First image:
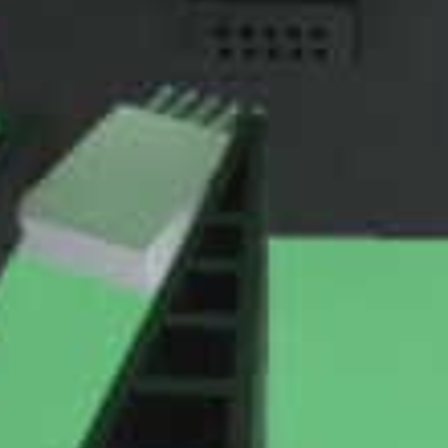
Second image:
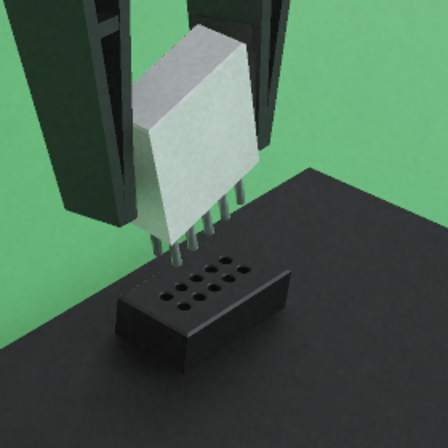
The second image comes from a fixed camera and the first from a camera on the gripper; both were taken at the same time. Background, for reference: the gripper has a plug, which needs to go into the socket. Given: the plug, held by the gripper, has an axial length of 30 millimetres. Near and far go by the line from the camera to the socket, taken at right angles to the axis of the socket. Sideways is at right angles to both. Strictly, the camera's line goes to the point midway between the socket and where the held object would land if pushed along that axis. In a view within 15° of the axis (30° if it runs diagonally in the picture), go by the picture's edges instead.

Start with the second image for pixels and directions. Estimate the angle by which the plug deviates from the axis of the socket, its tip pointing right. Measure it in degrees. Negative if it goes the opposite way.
10.5
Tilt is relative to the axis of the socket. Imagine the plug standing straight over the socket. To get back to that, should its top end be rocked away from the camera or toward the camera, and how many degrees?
Away from the camera, 16.7 degrees.
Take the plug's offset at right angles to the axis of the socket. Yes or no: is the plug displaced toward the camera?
Yes
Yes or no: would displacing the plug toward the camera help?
No
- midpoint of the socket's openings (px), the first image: [270, 44]
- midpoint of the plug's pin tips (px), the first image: [214, 110]
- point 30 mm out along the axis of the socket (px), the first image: [233, 175]
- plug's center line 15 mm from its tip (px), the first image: [153, 177]
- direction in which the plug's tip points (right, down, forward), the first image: [0.35, -0.55, 0.76]
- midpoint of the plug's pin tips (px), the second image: [199, 227]
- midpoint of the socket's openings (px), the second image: [205, 282]
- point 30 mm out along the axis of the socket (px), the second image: [226, 108]
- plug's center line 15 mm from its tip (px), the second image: [187, 155]
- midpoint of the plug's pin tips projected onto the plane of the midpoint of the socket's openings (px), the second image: [191, 303]
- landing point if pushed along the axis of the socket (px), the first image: [233, 55]
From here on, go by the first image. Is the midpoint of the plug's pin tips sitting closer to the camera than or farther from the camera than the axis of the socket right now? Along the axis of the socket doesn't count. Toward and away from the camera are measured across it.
farther
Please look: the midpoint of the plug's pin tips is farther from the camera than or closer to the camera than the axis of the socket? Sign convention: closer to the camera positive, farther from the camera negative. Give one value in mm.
-3.9
